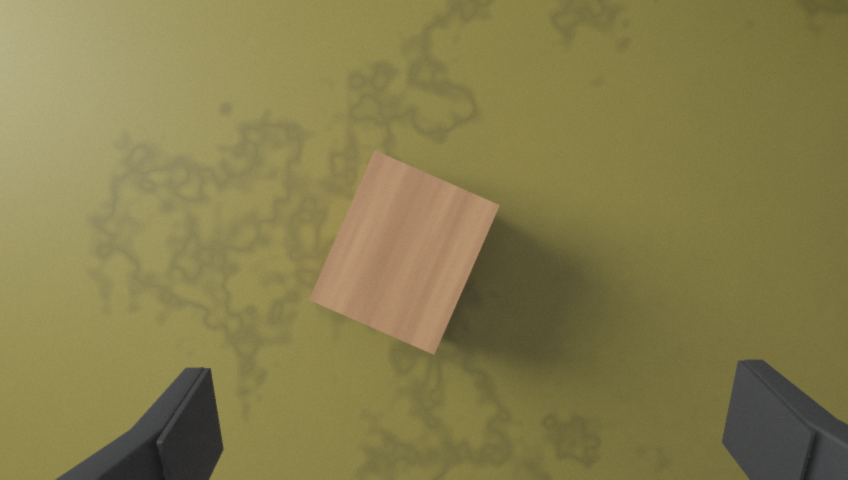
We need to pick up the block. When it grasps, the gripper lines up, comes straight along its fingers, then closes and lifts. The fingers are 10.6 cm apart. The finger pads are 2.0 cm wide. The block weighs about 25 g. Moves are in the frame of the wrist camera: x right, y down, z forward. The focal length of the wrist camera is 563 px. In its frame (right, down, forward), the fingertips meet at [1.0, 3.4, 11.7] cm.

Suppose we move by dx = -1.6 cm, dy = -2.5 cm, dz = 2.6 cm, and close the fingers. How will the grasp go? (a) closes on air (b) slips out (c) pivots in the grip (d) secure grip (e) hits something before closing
a

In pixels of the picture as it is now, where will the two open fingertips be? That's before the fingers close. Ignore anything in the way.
[193, 281] and [610, 275]

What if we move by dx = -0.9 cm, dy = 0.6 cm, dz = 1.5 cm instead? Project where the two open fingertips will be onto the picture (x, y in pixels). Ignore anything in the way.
[200, 415] and [653, 409]

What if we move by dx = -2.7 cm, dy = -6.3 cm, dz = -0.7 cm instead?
[66, 97] and [607, 90]

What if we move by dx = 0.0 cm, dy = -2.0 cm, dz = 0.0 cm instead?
[217, 315] and [728, 307]

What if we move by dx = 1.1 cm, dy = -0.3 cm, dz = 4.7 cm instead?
[315, 350] and [679, 345]

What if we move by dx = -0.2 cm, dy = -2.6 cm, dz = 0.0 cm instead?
[209, 283] and [720, 276]
